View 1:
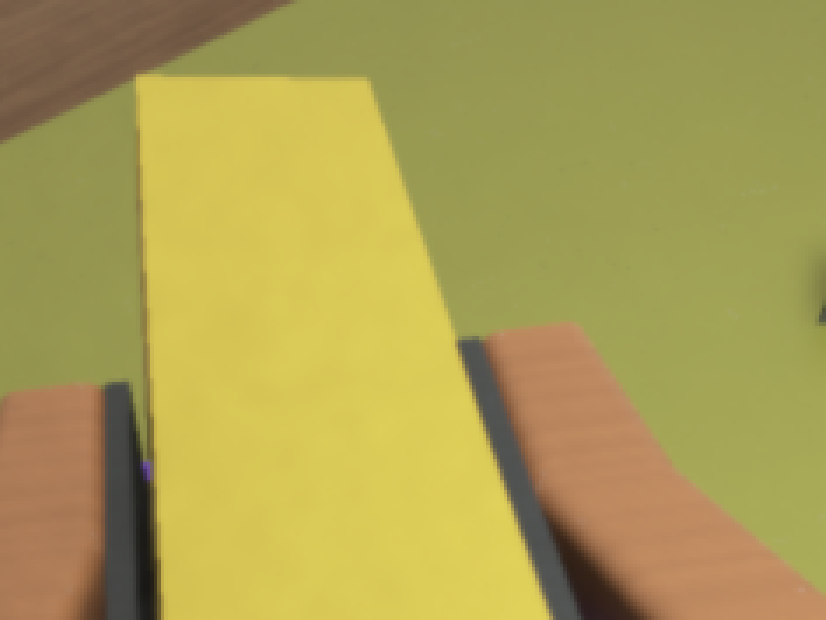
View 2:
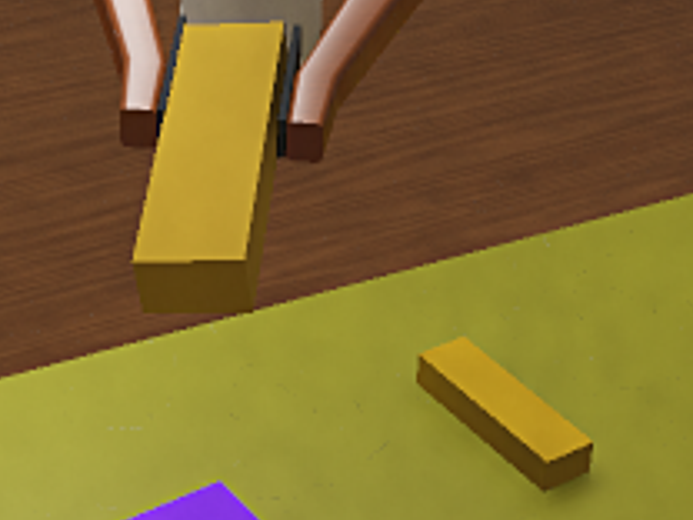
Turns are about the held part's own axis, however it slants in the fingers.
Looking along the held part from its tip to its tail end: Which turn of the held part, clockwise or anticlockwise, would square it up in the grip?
Clockwise

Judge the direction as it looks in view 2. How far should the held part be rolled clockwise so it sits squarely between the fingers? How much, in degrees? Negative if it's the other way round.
8
